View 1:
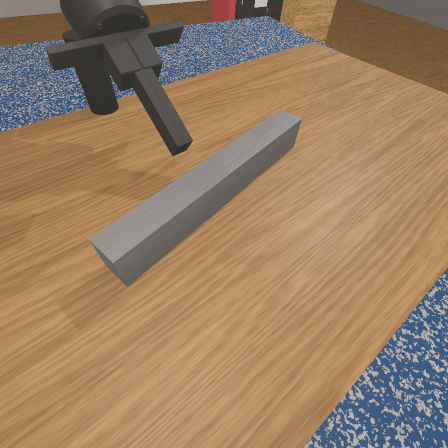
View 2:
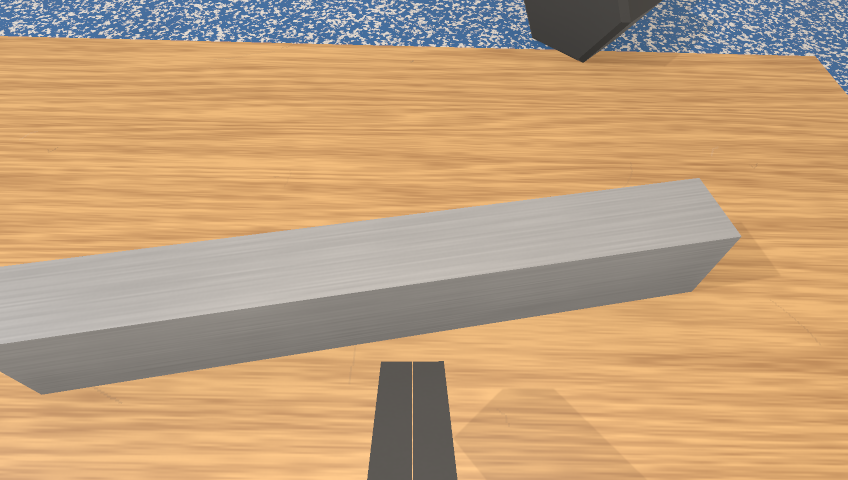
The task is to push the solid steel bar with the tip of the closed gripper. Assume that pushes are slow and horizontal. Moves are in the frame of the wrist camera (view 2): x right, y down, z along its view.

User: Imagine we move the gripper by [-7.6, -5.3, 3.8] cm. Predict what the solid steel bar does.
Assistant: It slides, and turns clockwise by about 25° (seen from above).
